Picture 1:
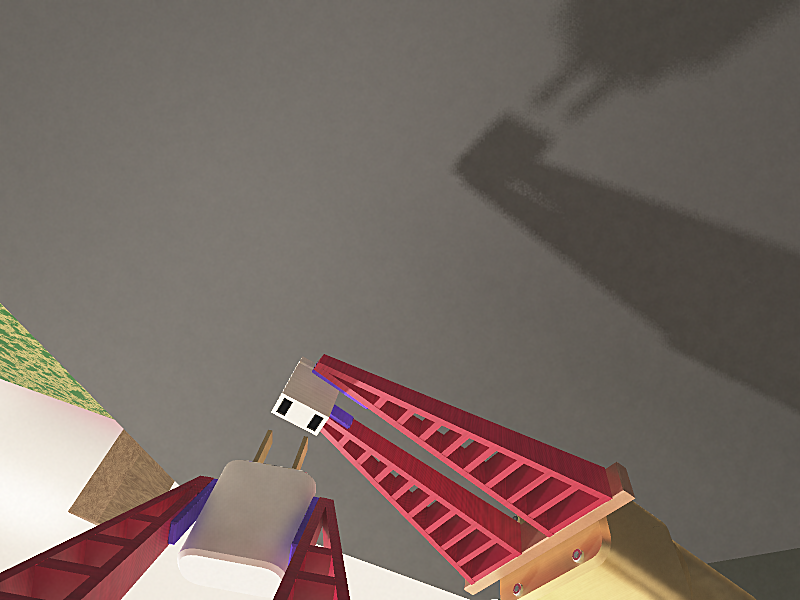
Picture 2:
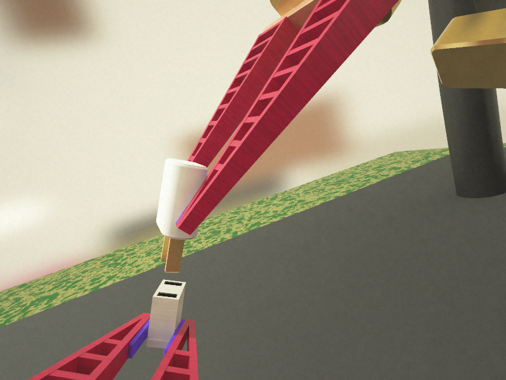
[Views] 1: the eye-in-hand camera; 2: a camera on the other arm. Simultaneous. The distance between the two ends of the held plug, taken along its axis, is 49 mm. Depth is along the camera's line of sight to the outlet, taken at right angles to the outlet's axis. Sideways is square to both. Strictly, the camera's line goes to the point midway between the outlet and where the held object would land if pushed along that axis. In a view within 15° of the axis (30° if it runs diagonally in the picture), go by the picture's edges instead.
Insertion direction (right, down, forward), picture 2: [-0.15, 0.99, 0.07]

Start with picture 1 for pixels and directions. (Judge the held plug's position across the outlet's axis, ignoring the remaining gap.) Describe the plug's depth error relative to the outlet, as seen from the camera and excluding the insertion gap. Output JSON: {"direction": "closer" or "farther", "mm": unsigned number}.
{"direction": "farther", "mm": 1.7}
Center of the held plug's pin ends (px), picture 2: [169, 266]

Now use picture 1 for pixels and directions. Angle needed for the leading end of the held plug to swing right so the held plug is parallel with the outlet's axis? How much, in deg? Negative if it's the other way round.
+1.8

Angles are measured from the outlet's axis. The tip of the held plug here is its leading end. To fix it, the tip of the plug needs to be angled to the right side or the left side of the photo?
It needs to be angled to the right side.
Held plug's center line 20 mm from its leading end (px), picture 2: [176, 224]

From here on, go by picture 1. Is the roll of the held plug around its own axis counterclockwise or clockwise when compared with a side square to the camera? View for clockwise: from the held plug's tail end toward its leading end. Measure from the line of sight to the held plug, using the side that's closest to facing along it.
Counterclockwise
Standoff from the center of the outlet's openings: 10.6 mm
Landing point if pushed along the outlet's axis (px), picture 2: [166, 288]
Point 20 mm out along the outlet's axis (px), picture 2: [175, 247]
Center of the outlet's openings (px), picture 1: [299, 414]
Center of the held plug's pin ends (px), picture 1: [288, 439]

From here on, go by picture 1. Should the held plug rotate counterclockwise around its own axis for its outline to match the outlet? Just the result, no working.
No

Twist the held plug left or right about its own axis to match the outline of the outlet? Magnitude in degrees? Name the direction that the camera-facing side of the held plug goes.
21.8 degrees right
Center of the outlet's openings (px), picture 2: [170, 288]
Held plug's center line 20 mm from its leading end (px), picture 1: [268, 485]

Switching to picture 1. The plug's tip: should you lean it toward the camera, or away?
toward

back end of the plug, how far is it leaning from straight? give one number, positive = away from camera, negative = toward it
-1.5°
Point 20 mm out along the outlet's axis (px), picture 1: [280, 456]
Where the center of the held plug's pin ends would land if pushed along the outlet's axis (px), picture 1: [298, 417]

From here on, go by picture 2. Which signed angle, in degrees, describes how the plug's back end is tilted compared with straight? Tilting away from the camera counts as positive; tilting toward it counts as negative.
-1.9°

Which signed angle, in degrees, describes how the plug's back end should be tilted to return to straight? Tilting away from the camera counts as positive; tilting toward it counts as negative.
+1.9°
